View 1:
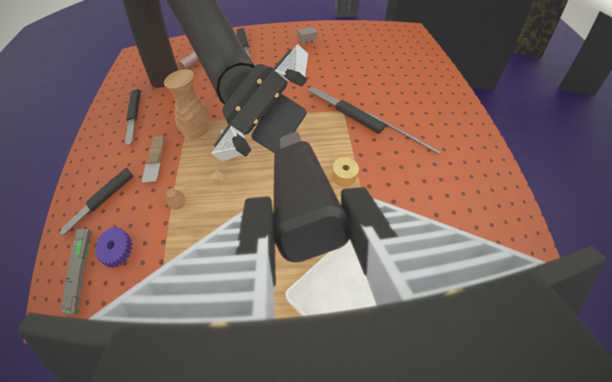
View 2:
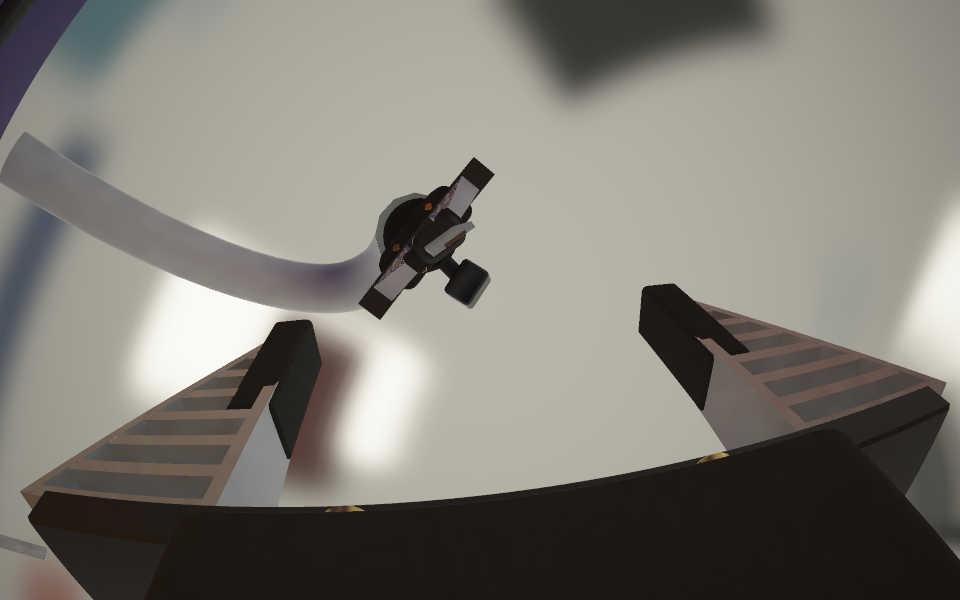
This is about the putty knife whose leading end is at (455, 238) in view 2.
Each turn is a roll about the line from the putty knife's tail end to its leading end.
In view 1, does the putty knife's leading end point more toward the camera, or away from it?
away
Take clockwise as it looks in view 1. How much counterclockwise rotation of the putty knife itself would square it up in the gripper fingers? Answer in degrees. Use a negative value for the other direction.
-16
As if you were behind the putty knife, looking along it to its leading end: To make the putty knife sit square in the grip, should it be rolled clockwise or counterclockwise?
clockwise
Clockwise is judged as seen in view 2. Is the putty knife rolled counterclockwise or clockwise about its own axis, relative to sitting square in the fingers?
clockwise
